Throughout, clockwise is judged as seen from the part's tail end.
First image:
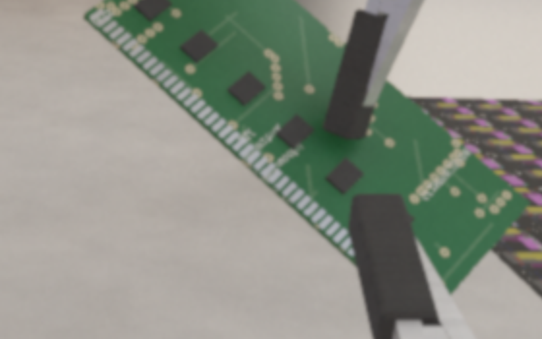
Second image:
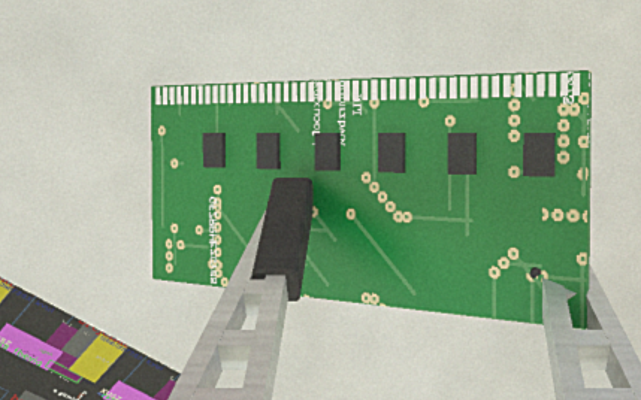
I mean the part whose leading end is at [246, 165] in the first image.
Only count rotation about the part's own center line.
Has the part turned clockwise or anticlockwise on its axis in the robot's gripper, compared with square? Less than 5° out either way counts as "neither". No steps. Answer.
anticlockwise
